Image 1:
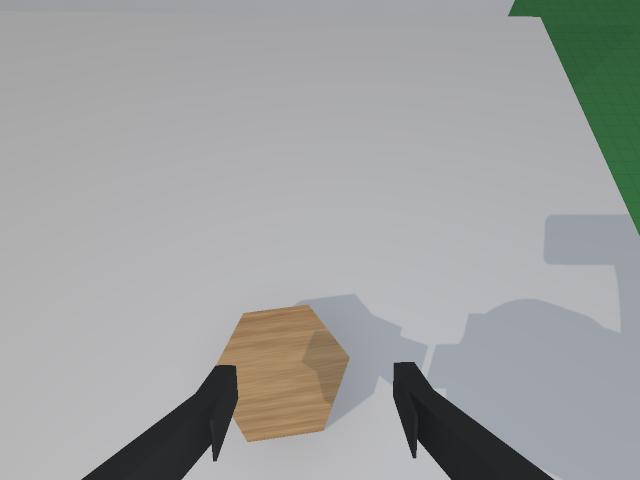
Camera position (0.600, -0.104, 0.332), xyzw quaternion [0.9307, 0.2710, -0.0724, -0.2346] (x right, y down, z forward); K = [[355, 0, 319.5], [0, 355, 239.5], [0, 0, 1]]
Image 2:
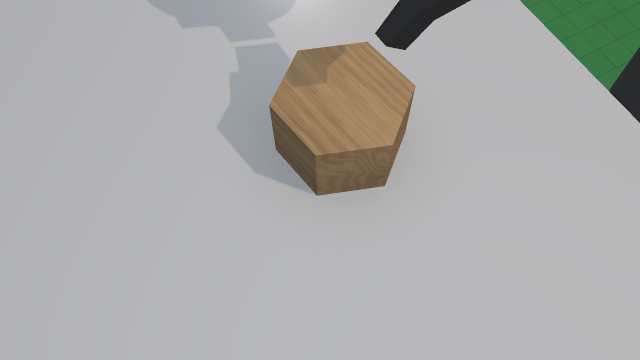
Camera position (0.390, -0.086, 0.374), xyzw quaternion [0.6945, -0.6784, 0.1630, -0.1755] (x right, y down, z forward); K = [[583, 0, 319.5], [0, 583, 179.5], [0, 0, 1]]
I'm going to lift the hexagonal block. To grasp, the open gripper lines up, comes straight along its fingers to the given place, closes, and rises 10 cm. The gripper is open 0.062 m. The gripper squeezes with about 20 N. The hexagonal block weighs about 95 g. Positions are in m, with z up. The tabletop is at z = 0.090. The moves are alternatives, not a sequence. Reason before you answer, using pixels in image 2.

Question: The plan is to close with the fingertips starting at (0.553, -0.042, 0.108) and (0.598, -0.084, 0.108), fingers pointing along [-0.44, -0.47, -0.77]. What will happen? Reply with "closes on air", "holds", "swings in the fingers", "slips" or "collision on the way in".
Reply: Open fingertips: (250, 141) and (330, 74)
Their height above the table: 0.018 m
Way in: a finger hits the hexagonal block at (333, 65).
Answer: collision on the way in

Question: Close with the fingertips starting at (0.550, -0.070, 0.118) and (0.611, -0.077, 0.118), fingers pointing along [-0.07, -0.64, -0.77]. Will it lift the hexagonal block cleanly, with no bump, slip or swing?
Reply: Open fingertips: (302, 137) and (318, 44)
Their height above the table: 0.028 m
Way in: a finger hits the hexagonal block at (282, 119).
Answer: No.
